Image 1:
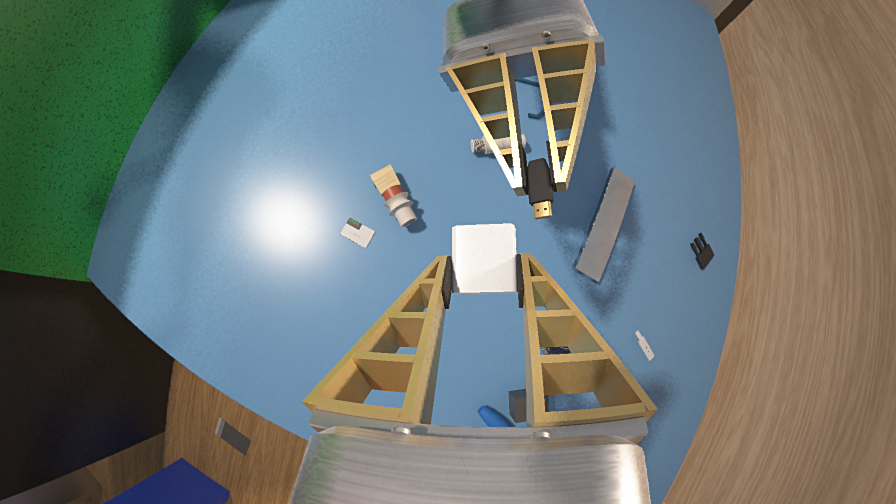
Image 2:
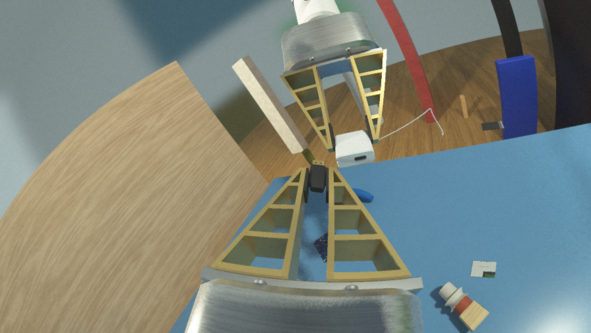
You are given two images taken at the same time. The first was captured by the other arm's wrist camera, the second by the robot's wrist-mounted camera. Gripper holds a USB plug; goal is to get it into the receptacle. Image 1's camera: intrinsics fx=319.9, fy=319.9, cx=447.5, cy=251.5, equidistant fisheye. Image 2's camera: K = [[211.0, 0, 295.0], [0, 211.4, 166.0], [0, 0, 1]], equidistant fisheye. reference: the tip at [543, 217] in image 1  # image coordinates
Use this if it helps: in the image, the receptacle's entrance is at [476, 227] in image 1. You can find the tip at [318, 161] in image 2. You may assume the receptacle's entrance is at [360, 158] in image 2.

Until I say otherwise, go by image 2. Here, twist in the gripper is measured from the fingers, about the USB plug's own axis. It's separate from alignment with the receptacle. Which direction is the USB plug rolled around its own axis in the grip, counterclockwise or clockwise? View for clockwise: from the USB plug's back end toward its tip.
Clockwise
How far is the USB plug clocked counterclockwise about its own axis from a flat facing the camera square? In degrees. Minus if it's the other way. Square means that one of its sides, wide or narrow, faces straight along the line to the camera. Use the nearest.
-6.3
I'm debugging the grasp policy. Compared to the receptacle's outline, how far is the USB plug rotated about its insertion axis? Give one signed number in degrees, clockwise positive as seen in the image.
23.6°
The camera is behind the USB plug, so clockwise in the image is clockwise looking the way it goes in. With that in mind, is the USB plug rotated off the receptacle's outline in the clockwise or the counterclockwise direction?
It's rotated off in the clockwise direction.
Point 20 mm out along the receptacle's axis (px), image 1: [475, 188]
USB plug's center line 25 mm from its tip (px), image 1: [538, 168]
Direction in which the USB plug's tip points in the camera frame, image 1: [-0.01, 0.97, -0.24]
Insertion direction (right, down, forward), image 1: [0.00, 0.98, -0.21]
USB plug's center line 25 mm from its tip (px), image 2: [317, 185]
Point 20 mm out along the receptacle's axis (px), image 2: [364, 176]
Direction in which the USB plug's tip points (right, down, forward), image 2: [0.11, -0.65, 0.76]
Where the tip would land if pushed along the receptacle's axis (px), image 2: [318, 159]
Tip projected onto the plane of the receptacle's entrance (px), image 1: [543, 221]
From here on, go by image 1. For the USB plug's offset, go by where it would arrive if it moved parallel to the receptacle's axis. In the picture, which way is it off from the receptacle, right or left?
right
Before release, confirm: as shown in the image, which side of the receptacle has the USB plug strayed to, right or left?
Right
